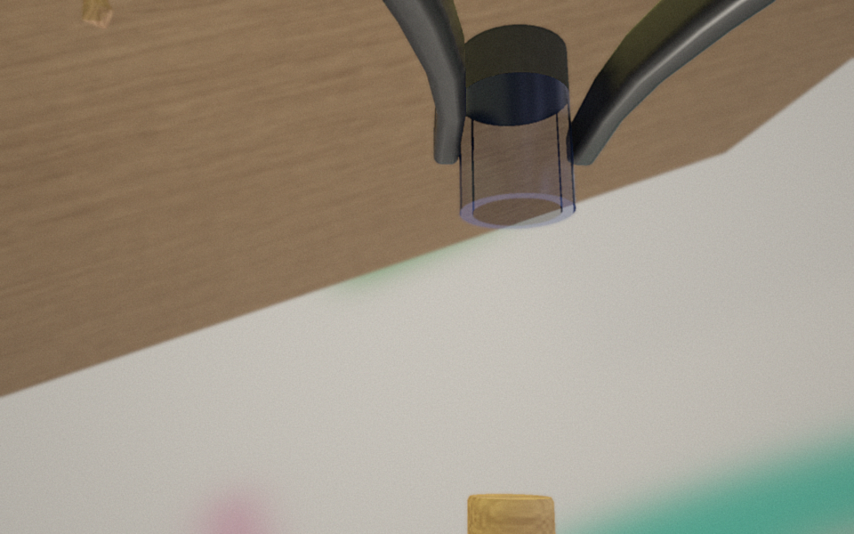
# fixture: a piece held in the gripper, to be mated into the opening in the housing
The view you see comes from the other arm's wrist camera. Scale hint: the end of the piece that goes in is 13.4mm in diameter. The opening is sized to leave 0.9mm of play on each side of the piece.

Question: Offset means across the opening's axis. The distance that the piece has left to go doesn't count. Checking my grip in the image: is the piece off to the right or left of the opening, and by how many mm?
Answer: Left, 2.6 mm
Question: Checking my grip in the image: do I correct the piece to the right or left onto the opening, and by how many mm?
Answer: Right, 2.6 mm
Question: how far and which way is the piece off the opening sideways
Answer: 2.6 mm left
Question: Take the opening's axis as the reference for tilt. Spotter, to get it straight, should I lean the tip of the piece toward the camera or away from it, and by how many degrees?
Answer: Toward the camera, 4°
